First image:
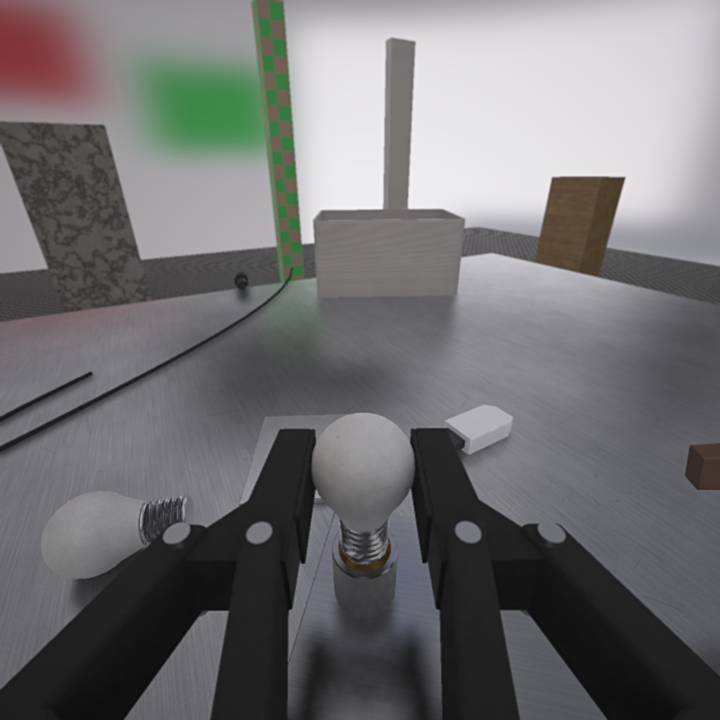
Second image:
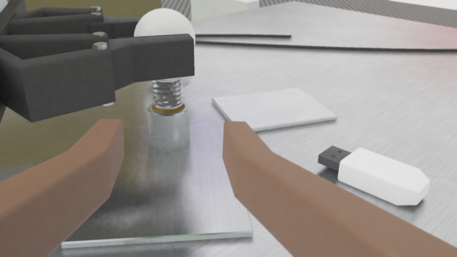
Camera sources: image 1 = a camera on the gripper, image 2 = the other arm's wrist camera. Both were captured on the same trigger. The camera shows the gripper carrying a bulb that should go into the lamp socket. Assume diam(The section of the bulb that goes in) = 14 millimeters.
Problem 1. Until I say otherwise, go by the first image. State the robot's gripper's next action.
It's lined up and straight, so guide it straight in.

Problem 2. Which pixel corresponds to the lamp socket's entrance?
(364, 546)

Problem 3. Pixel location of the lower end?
(364, 543)

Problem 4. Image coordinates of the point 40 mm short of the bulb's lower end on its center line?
(362, 433)

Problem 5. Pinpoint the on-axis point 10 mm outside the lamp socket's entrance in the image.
(364, 523)

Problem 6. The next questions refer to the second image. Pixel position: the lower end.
(168, 104)

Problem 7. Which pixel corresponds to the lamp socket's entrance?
(168, 106)

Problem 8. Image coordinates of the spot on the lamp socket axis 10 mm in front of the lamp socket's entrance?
(167, 86)

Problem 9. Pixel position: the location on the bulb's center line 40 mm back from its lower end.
(163, 16)

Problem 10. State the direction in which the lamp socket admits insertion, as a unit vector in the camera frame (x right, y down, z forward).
[-0.01, 0.90, 0.44]

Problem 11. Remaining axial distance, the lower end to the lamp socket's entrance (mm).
1.3 mm

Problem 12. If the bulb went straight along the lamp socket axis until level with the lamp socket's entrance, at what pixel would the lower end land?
(168, 106)

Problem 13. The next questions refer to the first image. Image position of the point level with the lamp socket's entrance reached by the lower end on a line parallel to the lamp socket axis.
(364, 546)
